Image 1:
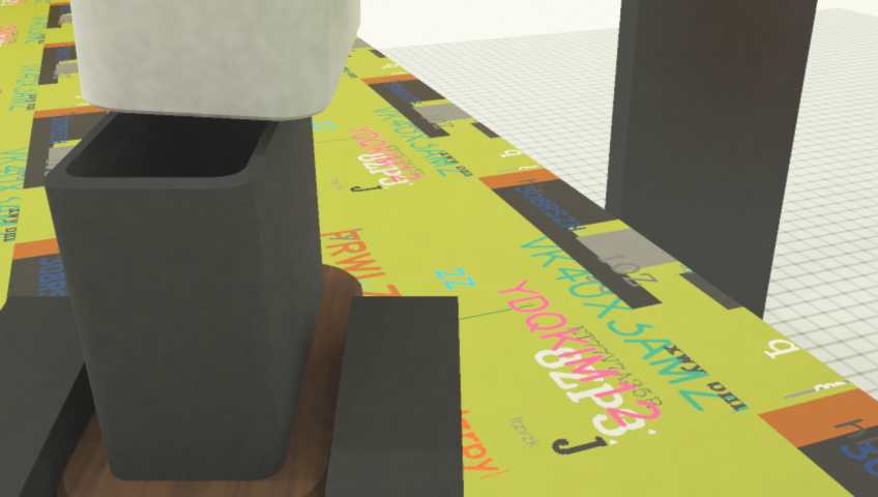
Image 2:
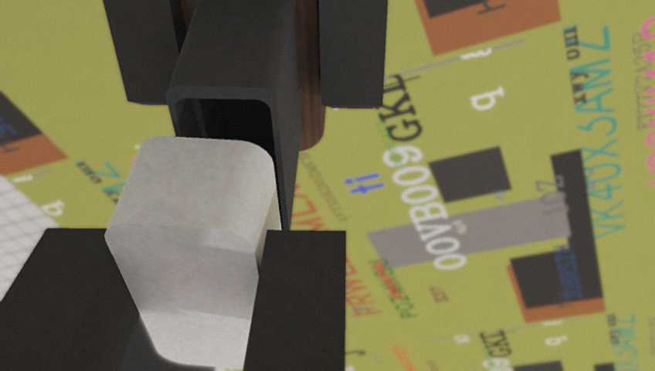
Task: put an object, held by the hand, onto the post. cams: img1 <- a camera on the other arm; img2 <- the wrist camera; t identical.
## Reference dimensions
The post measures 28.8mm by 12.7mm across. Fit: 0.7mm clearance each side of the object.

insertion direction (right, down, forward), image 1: [0.00, 0.88, 0.47]
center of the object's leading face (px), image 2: [221, 222]
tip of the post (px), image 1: [198, 108]
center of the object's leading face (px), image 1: [245, 55]
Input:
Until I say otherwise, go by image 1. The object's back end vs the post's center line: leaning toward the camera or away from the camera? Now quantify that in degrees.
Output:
away, 1°
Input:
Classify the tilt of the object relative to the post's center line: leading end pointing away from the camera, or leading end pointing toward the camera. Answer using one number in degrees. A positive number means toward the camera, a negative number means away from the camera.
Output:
1
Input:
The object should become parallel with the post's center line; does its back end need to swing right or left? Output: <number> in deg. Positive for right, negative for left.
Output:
-4
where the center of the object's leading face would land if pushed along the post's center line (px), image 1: [248, 79]
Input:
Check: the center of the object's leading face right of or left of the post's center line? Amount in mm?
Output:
right, 3.9 mm
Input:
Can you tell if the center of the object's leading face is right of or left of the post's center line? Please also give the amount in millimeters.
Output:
right, 3.9 mm
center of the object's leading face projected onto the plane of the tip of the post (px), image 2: [224, 211]
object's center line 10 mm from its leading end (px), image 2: [204, 286]
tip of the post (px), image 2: [234, 175]
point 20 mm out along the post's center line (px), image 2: [207, 310]
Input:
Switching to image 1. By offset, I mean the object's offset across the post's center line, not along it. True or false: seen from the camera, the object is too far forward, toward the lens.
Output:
False
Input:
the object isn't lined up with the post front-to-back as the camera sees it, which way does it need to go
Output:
forward, toward the camera
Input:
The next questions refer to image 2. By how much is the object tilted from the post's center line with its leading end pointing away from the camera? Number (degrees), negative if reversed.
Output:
-3
